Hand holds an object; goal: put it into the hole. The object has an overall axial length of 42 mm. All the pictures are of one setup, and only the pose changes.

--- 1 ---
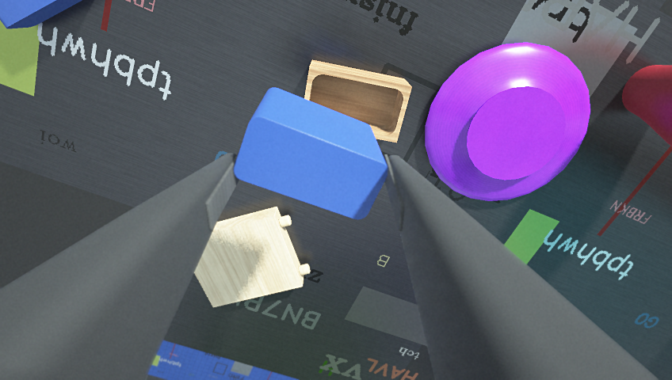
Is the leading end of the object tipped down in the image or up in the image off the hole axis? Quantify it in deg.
0°
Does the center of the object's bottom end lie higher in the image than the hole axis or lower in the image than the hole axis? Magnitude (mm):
3.3 mm higher
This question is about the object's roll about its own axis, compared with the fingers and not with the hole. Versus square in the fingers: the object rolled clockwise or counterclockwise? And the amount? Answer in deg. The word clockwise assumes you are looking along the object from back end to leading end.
22° clockwise
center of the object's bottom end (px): (313, 130)
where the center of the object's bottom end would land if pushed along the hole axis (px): (318, 99)
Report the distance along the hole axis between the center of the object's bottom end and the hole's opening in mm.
Hard to tell when looking along the axis: roughly 47 to 69 mm. A side view would settle it.

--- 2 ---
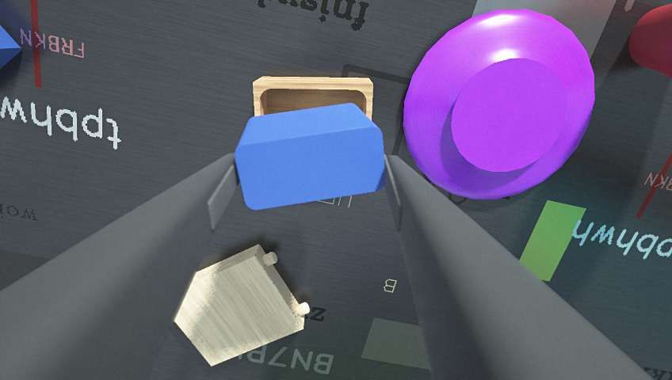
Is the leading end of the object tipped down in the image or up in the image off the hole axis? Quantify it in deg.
0°
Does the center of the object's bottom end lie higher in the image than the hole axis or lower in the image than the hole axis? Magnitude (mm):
1.8 mm lower
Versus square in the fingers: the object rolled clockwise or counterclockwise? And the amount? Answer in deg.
8° counterclockwise
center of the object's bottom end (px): (306, 135)
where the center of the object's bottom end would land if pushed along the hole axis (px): (310, 121)
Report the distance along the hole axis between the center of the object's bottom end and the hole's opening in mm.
Hard to tell when looking along the axis: roughly 19 to 39 mm. A side view would settle it.

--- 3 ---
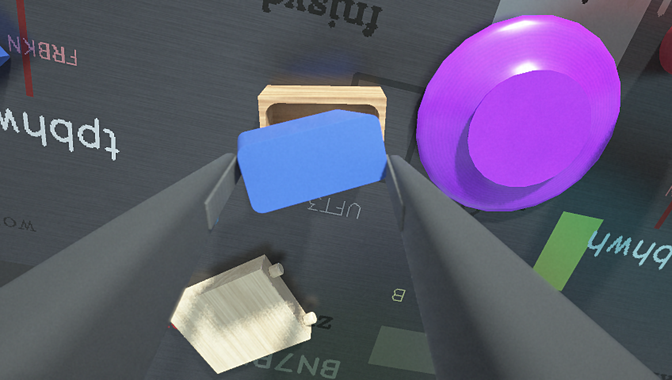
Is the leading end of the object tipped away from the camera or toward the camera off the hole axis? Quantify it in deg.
14° away
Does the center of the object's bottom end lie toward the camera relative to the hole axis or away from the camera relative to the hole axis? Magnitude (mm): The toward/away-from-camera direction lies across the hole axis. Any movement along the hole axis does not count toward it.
2.8 mm away
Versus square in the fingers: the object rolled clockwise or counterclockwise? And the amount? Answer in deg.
13° counterclockwise
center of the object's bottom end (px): (297, 146)
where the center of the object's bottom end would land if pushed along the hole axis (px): (300, 135)
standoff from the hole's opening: 15.0 mm

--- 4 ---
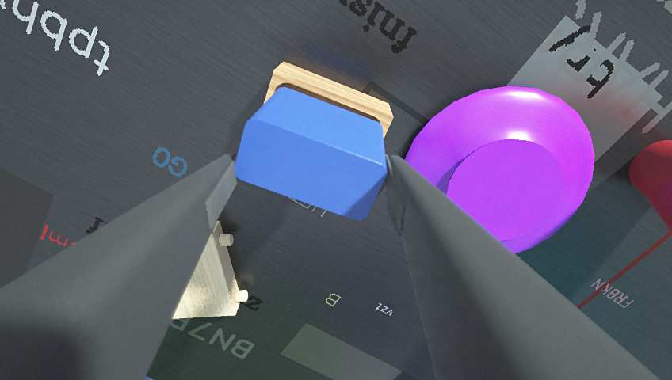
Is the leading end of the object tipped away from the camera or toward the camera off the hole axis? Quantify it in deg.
1° toward
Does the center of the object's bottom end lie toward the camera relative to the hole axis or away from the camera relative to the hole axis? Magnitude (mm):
4.2 mm toward
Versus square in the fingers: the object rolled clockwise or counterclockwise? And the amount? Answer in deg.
19° clockwise
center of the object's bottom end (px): (323, 129)
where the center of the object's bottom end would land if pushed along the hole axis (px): (325, 118)
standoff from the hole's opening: 15.7 mm

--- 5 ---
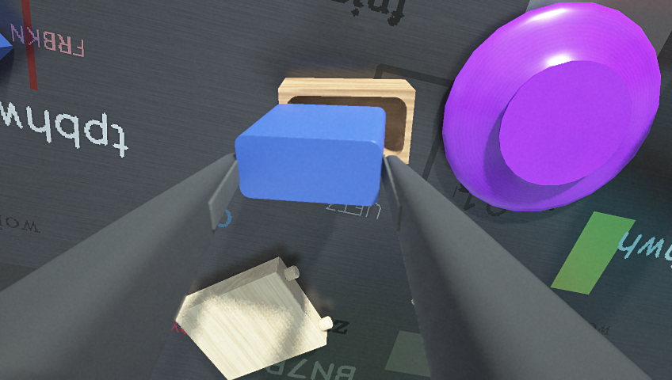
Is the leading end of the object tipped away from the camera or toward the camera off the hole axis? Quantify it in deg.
0°
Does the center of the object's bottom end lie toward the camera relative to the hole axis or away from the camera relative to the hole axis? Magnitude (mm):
0.2 mm toward
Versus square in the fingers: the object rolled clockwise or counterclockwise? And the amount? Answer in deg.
1° counterclockwise
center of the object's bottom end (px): (329, 131)
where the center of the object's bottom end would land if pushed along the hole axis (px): (329, 127)
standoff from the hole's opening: 5.1 mm

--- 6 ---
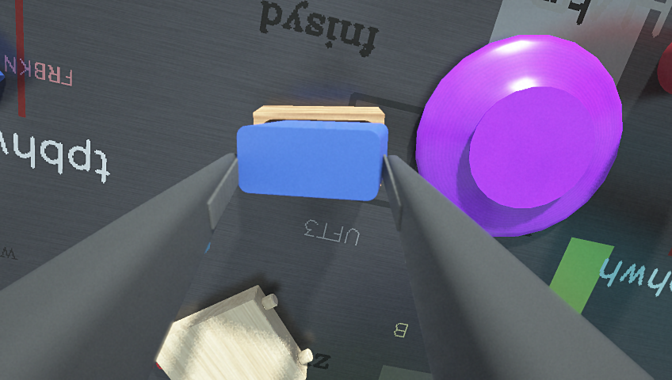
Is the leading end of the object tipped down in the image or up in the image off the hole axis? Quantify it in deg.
6° down
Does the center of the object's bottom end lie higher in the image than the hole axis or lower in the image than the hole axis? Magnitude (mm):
2.5 mm higher
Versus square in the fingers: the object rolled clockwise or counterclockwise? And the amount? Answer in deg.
1° clockwise
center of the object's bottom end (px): (332, 148)
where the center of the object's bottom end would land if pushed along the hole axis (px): (332, 144)
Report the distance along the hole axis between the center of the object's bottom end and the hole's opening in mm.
Hard to tell when looking along the axis: roughly 0 to 18 mm. A side view would settle it.

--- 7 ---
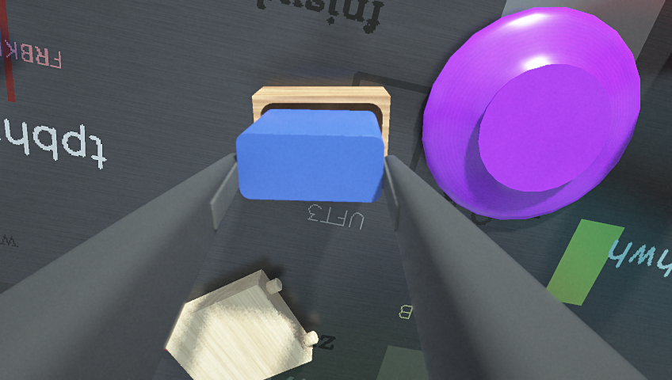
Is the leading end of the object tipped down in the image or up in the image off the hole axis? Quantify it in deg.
1° down
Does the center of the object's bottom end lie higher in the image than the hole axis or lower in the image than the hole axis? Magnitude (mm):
0.1 mm lower
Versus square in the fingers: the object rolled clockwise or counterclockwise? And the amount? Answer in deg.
0°
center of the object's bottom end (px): (320, 136)
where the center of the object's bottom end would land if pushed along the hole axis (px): (320, 135)
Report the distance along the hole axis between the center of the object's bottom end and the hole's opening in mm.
Hard to tell when looking along the axis: roughly 0 to 12 mm. A side view would settle it.

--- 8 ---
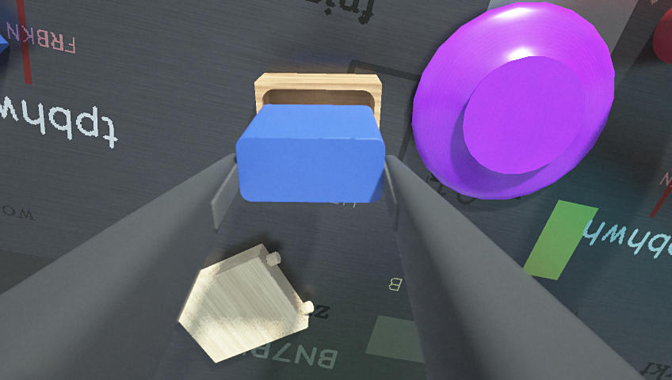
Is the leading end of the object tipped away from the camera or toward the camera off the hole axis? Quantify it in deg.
0°
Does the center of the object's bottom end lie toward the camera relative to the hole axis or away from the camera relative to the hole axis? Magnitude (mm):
0.0 mm
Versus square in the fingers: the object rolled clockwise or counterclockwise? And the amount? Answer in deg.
0°
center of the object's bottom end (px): (316, 131)
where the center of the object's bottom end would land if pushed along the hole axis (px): (318, 119)
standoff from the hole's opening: 18.0 mm
